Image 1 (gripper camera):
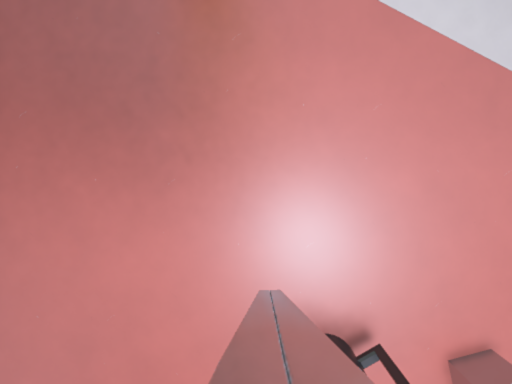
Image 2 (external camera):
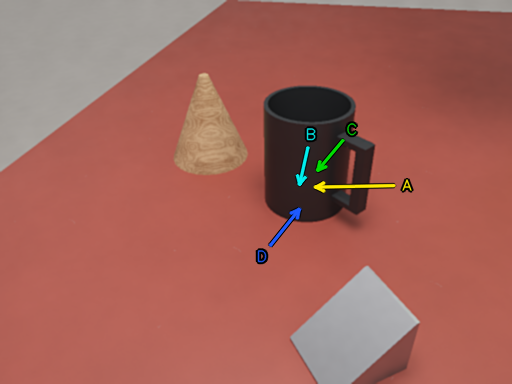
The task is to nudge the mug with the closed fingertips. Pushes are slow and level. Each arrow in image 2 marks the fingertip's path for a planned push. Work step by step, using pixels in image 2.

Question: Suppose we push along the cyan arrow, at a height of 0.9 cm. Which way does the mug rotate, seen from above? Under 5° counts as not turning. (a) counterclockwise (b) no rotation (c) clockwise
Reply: Center of mass: [311, 162]
Path: [307, 147] to [299, 184]
Looking along the push, its line passes 1.1 cm right of the center of mass.
Pushing on the right turns it counterclockwise.
Answer: a
